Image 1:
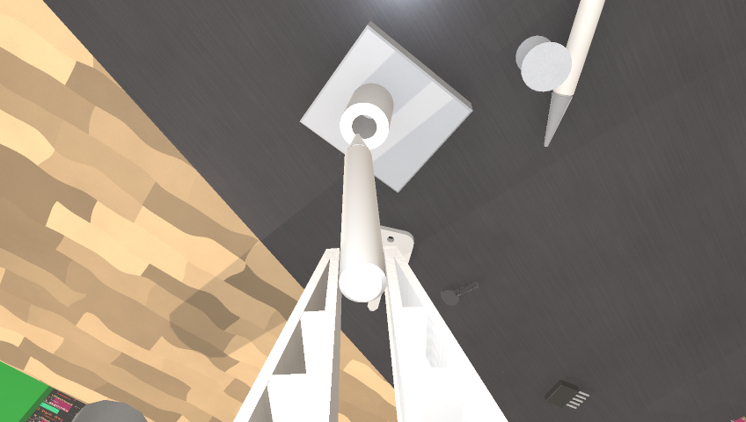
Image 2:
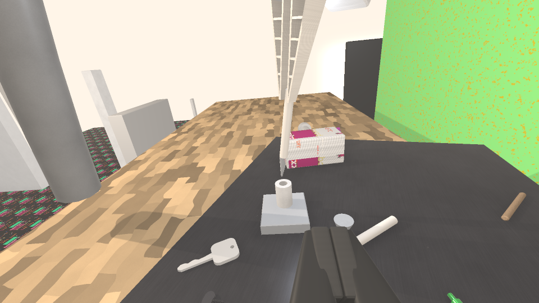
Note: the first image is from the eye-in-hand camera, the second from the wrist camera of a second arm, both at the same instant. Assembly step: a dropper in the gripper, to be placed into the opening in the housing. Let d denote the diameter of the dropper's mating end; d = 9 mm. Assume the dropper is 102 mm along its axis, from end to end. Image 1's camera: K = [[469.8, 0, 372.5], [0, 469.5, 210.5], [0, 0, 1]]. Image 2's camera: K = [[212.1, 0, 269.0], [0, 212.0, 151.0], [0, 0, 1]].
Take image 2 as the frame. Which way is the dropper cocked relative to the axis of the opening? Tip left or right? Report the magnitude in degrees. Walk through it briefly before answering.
Tip at (281, 176)
50 mm back along its center line: (285, 137)
If it were straight, that would be at (278, 136)
The difference has a component of 6.7 px right
At about 0.92 px/mm, that's 6.7 / 0.92 = 7.3 mm
Its rear end leans asin(7.3 / 50) = 8° that way, so its tip points left
=> 8° left
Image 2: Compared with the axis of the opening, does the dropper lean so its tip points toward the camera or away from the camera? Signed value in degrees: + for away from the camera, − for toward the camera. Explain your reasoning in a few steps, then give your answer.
If it were straight, the dropper would be seen about 60° from end-on
It's seen about 56° from end-on
Its rear end leans 60 - 56 = 4° toward the camera, so its tip points away from the camera
=> 4
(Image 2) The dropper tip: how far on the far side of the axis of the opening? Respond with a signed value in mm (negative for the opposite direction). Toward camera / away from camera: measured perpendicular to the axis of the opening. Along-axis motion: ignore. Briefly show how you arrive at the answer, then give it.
Image 2: tip at (281, 176), opening at (283, 183)
Image 1: tip at (357, 135), opening at (364, 126)
Let g be the gap along the axis, d the offset away from image 2's camera, and s the offset to the right in image 2
s ≈ -1.1 mm
In image 2 it looks 8.6 mm out along the axis: 0.85 g + 0.53 d = 8.6
In image 1 it looks -1.4 mm across the axis (right is positive): -0.96 d + 0.3 s = -1.4
Solving: g = 9.4 mm, d = 1.1 mm
=> 1.1
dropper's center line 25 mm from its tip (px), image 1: (358, 156)
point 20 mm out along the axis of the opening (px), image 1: (358, 145)
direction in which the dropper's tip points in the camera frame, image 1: [-0.04, -0.43, 0.90]
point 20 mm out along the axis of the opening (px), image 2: (282, 168)
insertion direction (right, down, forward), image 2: [0.09, 0.91, 0.40]
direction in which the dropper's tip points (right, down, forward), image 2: [-0.06, 0.89, 0.46]
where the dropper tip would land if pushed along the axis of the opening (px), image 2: (282, 182)
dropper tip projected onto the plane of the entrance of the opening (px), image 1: (360, 127)
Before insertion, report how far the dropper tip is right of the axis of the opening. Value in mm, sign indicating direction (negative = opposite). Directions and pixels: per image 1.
-1.4
